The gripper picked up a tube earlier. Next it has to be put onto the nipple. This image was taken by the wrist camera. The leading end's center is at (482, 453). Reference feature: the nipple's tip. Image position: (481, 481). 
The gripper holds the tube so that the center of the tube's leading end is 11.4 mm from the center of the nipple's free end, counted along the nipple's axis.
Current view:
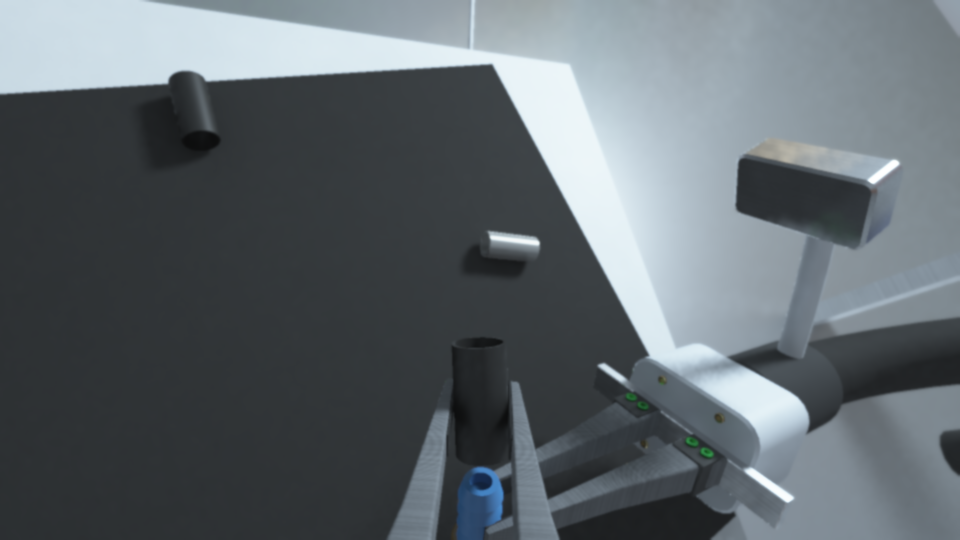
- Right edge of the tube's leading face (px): (509, 453)
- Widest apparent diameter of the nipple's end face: 36 px
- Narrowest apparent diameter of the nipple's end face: 28 px
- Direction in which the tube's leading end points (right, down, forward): [0.03, 1.00, 0.08]

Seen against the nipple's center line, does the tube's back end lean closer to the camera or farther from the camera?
Farther

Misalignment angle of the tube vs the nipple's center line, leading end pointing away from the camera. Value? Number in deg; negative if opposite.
-19

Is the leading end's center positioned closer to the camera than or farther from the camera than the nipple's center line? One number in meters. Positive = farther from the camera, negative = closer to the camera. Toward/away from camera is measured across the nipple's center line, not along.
0.002

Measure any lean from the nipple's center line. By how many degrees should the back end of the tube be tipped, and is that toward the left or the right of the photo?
5°, toward the right.
